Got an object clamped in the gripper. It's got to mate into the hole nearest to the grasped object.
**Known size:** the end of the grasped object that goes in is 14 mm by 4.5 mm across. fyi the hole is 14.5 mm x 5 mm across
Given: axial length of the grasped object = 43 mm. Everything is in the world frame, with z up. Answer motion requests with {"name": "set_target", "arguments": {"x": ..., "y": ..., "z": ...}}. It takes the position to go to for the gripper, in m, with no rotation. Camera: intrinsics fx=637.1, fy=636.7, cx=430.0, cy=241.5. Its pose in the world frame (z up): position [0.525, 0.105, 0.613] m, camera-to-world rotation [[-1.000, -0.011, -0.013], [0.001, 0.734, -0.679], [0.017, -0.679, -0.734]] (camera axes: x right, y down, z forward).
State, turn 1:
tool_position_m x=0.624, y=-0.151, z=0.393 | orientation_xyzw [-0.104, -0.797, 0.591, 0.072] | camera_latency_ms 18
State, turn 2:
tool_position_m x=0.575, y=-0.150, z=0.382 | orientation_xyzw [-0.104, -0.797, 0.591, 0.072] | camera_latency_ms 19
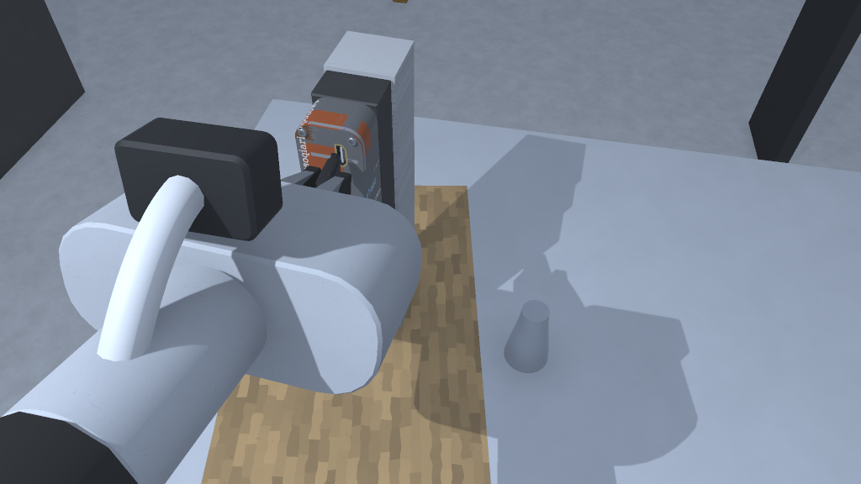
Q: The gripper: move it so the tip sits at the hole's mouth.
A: {"name": "set_target", "arguments": {"x": 0.573, "y": -0.159, "z": 0.381}}
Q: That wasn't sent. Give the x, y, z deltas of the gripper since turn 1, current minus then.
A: x=-0.049, y=0.001, z=-0.011
